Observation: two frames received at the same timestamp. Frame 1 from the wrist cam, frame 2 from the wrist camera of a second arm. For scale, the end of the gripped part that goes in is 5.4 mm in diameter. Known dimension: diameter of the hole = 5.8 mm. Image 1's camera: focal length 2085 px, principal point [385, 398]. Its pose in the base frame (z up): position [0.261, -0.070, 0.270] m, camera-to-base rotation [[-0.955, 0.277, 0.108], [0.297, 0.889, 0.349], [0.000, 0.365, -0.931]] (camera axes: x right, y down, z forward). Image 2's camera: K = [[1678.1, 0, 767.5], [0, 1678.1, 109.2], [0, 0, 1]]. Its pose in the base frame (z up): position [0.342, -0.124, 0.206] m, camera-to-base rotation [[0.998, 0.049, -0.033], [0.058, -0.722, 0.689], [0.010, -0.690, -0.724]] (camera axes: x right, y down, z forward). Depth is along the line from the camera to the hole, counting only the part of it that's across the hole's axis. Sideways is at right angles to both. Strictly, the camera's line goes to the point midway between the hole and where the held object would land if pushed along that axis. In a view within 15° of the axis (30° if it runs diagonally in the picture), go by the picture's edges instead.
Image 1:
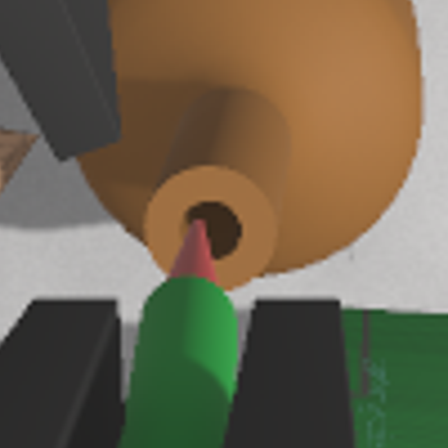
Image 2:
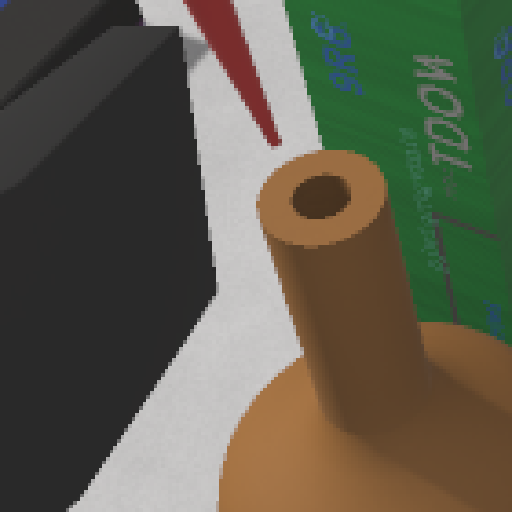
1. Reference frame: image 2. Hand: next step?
Swing the gripped part's rear end 6° right, pivoting on its tip. Move the gripped part 3 mm right and 3 mm farther from the camera. Then push it straight in.
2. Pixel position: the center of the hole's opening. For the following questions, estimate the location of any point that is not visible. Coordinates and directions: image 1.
[210, 230]
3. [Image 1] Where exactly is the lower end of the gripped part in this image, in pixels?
[197, 225]
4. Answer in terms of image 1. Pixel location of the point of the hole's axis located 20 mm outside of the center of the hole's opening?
[192, 298]
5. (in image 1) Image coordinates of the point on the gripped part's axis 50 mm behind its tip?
[182, 390]
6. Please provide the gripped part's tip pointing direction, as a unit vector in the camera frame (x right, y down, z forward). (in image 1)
[-0.07, -0.29, 0.95]
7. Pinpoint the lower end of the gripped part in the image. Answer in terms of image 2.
[275, 143]
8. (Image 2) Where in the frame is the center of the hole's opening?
[321, 196]
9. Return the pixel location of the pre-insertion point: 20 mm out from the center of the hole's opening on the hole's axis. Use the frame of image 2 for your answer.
[280, 50]
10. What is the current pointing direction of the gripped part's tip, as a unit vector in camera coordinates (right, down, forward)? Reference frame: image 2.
[0.08, 0.65, 0.75]
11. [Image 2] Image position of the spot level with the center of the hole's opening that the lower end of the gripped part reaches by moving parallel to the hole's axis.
[300, 227]
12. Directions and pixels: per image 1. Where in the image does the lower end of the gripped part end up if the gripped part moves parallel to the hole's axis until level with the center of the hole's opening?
[208, 188]
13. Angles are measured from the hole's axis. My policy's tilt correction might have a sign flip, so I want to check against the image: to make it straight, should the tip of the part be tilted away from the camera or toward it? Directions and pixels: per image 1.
The tip should be tilted toward the camera.
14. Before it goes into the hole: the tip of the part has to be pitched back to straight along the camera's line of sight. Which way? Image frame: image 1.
Toward the lens
